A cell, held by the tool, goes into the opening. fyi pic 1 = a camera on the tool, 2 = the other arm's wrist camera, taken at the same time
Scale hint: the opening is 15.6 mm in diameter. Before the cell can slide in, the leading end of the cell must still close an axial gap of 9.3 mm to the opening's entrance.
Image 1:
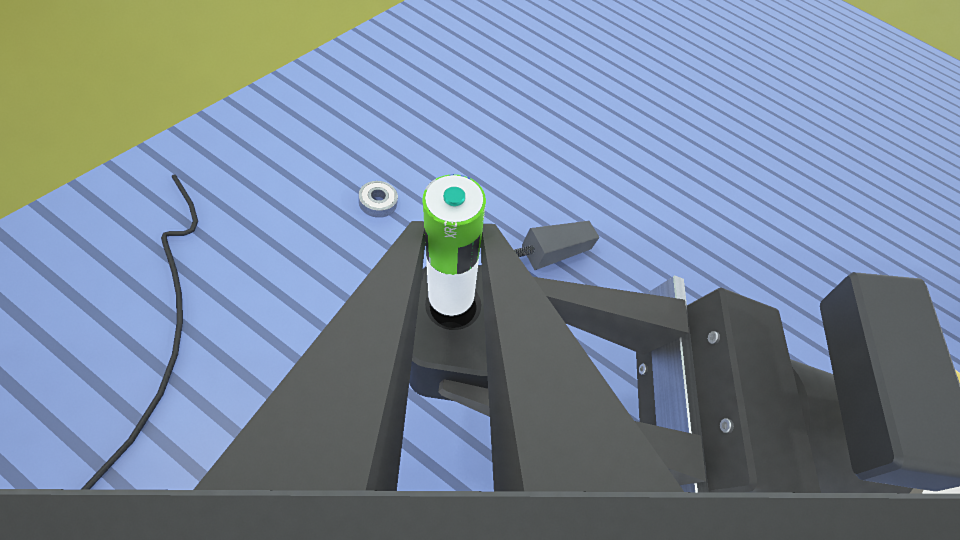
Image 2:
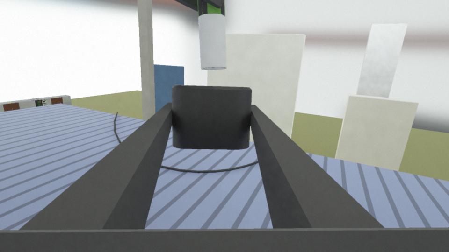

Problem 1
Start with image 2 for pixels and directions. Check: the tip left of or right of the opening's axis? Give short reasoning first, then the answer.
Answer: Tip at (213, 69), opening at (216, 86)
Gap along the axis ≈ 9.3 mm
Pushed straight in, it lands at (213, 86)
Its miss has a component of 3.1 px left
Scale that way ≈ 1.8 px/mm
Offset = 3.1 / 1.8 = 1.7 mm
Final answer: Left
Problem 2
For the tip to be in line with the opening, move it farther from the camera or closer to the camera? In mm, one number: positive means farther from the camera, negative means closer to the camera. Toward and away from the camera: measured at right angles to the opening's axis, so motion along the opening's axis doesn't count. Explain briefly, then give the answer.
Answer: Image 2: tip at (213, 69), opening at (216, 86)
Image 1: tip at (451, 294), opening at (453, 304)
Let g be the gap along the axis, d the offset away from image 2's camera, and s the offset to the right in image 2
s ≈ -1.7 mm
In image 2 it looks 9.3 mm out along the axis: 1.0 g + 0.01 d = 9.3
In image 1 it looks -0.9 mm across the axis (right is positive): -1.0 d + 0.08 s = -0.9
Solving: g = 9.3 mm, d = 0.8 mm
Final answer: -0.8
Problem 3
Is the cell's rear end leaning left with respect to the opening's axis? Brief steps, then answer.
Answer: Tip at (213, 69)
30 mm back along its center line: (211, 11)
If it were straight, that would be at (215, 10)
The difference has a component of 3.5 px left
At about 1.89 px/mm, that's 3.5 / 1.89 = 1.9 mm
Its rear end leans asin(1.9 / 30) = 4° that way, so its tip points right
Final answer: Yes
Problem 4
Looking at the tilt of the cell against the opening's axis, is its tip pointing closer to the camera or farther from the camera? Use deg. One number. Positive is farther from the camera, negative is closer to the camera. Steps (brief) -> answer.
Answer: If it were straight, the cell would be seen about 94° from end-on
It's seen about 95° from end-on
Its rear end leans 95 - 94 = 1° farther from the camera, so its tip points closer to the camera
Final answer: -1
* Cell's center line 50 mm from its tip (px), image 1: (454, 198)
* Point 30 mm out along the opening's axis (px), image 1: (458, 254)
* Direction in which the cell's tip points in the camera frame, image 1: [-0.06, 0.48, 0.88]
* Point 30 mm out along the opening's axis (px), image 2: (217, 29)
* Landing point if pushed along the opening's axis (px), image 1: (450, 308)
